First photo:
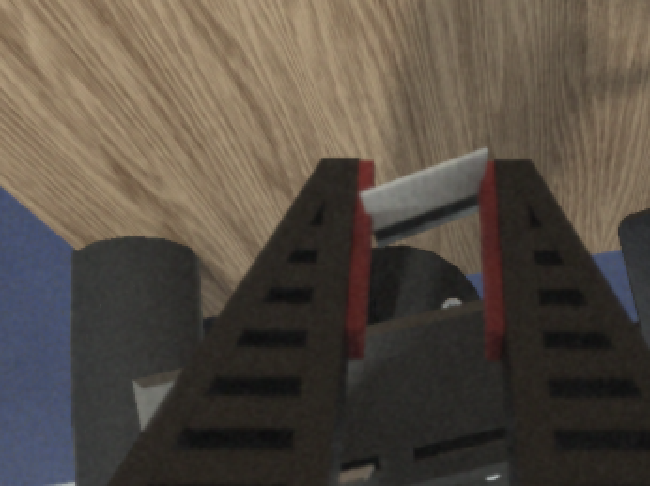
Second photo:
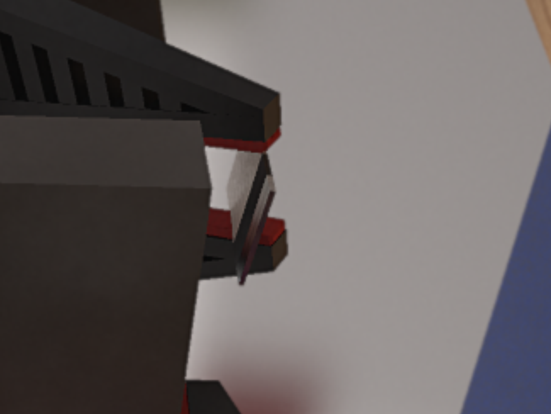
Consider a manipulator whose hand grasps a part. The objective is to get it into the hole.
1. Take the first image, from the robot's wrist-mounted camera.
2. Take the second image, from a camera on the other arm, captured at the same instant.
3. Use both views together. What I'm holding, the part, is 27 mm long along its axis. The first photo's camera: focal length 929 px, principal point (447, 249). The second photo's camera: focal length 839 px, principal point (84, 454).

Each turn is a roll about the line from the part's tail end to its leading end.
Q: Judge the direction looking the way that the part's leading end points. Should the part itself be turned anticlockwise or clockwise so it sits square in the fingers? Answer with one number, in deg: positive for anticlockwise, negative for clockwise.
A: -21

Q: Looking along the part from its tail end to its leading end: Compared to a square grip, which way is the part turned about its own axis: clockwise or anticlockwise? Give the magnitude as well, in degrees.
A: Anticlockwise, 21°

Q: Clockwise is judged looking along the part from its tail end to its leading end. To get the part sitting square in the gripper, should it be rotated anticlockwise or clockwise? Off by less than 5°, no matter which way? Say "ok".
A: Clockwise

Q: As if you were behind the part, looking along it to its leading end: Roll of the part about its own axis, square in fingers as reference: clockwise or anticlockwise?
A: Anticlockwise
